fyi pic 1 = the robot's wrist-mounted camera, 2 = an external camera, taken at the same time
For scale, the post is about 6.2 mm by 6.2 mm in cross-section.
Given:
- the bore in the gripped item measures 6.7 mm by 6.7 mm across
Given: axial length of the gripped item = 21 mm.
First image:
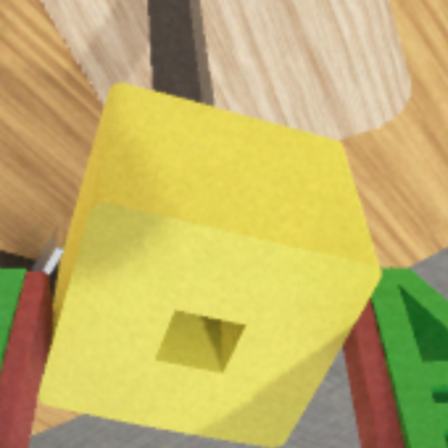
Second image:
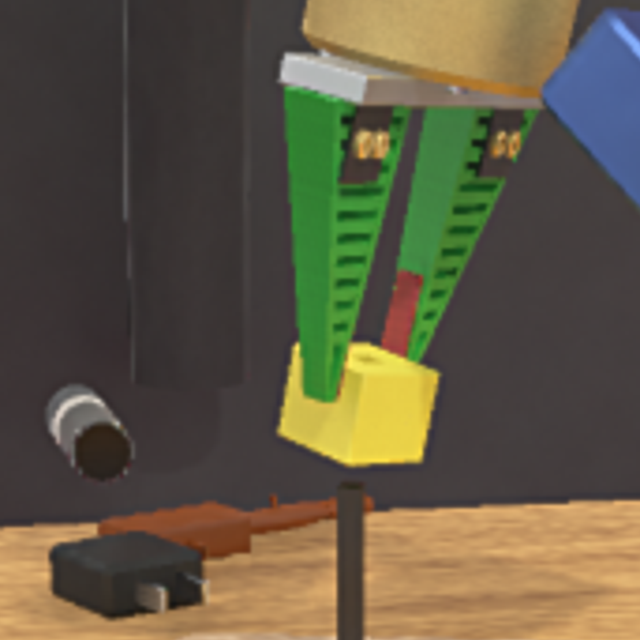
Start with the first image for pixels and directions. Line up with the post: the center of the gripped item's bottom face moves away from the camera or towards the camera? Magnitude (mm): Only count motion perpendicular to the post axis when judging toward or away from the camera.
towards, 0.2 mm
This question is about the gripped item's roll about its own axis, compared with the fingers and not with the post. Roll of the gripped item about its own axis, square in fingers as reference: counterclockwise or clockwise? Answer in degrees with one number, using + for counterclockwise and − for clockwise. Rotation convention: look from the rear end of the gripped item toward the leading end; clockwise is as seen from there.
-18
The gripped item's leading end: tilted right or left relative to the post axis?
right
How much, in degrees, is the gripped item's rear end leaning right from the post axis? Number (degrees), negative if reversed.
-3
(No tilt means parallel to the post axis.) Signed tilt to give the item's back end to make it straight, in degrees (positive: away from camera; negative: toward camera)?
+11°
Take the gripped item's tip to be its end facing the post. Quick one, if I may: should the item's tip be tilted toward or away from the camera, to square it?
Toward
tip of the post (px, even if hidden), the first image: (189, 154)
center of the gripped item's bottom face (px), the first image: (195, 207)
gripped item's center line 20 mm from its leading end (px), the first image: (199, 333)
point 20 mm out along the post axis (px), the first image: (203, 289)
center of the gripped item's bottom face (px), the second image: (349, 447)
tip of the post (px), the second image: (350, 482)
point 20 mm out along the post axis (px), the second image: (350, 398)
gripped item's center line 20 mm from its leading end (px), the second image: (365, 364)
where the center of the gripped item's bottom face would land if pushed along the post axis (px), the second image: (349, 482)
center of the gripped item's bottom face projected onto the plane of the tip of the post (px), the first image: (190, 156)
